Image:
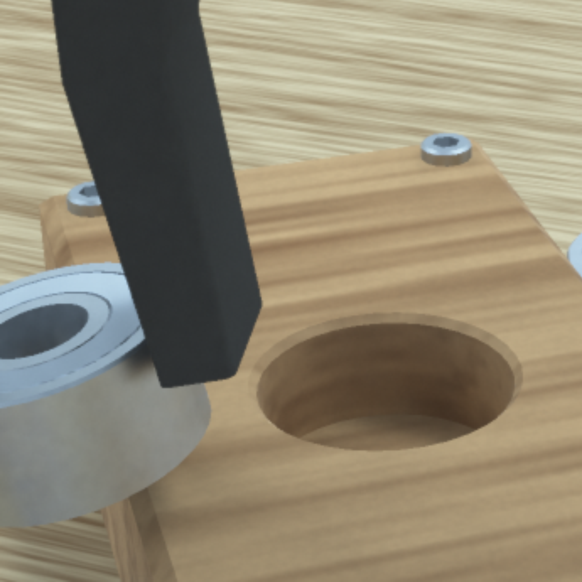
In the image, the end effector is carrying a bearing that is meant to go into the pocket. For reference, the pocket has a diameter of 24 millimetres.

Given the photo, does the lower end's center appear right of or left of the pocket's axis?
left
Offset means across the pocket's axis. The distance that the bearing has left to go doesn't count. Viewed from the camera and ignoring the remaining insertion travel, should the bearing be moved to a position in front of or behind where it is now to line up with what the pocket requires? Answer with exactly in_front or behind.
behind
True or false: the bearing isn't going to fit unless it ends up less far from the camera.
False
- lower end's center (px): [76, 445]
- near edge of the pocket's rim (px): [398, 445]
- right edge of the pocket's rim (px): [513, 367]
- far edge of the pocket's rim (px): [374, 317]
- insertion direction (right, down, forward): [0.00, 0.91, 0.42]
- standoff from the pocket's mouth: 6 mm
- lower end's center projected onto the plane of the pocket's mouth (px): [83, 505]
